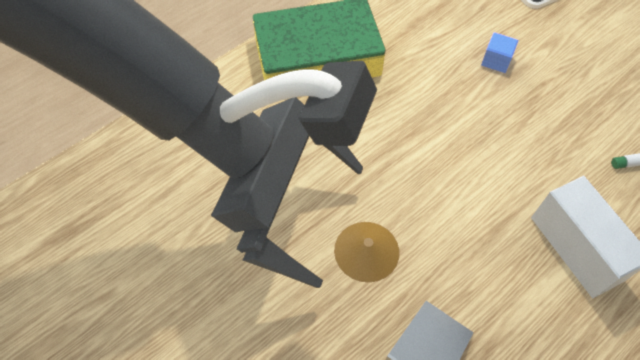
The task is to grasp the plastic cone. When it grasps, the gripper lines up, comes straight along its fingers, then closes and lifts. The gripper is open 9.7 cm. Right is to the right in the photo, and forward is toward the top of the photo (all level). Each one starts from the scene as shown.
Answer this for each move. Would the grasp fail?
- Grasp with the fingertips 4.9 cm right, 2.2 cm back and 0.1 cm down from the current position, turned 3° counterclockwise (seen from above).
Yes.
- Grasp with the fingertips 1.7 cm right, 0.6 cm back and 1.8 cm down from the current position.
Yes.
